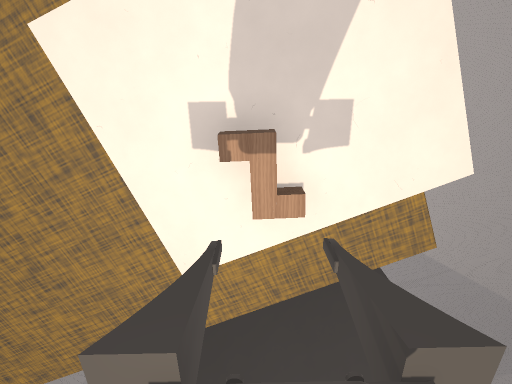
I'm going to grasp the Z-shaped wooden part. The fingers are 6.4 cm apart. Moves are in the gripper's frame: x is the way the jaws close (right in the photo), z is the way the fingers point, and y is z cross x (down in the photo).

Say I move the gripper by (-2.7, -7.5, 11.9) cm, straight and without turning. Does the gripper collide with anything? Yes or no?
No
